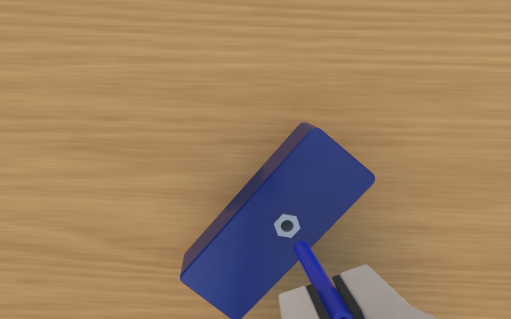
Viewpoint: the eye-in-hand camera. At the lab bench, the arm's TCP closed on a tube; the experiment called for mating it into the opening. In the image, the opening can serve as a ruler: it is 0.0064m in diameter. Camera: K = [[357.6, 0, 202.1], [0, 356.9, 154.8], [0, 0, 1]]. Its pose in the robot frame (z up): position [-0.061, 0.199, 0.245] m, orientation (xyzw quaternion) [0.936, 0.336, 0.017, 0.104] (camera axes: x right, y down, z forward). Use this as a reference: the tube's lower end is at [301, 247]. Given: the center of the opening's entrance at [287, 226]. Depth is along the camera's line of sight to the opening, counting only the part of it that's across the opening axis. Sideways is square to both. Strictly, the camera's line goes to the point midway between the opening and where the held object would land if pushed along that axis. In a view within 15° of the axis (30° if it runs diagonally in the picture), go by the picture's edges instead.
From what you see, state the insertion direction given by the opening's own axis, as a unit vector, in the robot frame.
[0.00, 0.00, -1.00]

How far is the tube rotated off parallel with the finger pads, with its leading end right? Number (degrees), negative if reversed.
-1

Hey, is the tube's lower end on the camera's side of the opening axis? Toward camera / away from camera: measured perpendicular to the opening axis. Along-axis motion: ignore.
yes

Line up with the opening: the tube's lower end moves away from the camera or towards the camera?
away

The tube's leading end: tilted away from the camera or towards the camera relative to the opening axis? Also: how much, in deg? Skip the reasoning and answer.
1° away

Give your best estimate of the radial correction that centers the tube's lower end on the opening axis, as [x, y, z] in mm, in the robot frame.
[5.0, -3.6, 0.0]

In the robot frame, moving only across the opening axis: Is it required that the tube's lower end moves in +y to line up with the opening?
no
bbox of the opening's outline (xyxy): [280, 220, 293, 231]
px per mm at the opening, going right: 2.0
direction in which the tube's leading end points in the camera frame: [0.02, -0.18, 0.98]
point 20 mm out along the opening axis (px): [295, 243]
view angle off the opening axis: 25°
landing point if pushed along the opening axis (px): [284, 214]
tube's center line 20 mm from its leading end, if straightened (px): [314, 274]
